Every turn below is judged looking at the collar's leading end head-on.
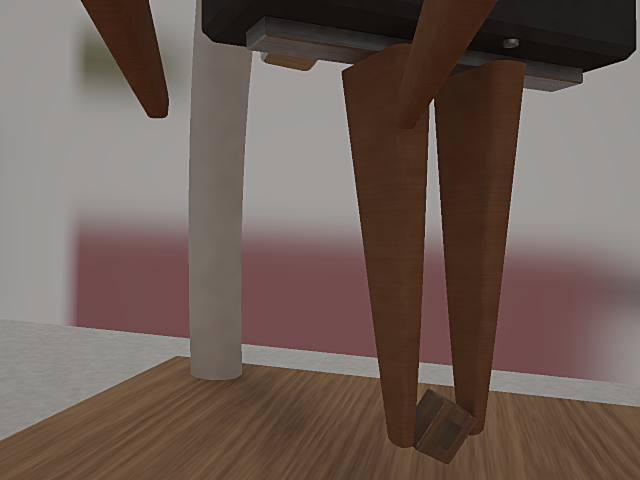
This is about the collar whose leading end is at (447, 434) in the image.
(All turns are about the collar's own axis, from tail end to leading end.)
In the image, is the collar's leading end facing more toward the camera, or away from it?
toward
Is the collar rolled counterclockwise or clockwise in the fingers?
clockwise
